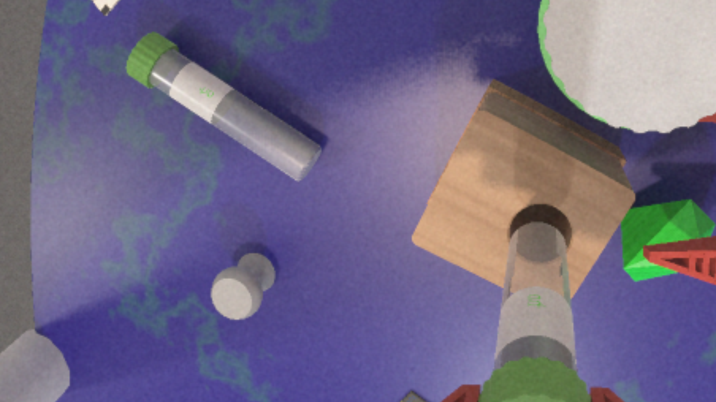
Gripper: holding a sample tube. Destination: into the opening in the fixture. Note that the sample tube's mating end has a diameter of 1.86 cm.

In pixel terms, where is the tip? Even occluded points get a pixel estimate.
(537, 248)
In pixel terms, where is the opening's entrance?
(540, 234)
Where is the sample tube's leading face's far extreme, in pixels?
(537, 271)
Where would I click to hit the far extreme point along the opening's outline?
(539, 263)
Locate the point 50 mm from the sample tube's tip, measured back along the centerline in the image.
(536, 318)
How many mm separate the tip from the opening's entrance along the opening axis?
15.2 mm
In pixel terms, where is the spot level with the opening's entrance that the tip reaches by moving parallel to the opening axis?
(537, 232)
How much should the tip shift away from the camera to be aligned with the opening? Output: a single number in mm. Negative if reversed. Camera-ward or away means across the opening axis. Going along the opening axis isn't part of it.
0.7
